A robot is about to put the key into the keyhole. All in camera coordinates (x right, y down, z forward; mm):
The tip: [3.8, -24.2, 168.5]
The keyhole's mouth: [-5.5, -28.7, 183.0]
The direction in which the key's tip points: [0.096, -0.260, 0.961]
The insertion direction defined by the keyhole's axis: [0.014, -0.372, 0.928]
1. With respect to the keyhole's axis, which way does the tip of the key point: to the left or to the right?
right
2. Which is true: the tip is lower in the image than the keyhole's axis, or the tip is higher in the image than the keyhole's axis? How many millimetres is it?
higher, 1.3 mm
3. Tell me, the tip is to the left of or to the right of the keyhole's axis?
right
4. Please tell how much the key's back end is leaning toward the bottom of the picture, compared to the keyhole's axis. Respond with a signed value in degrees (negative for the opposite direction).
-7
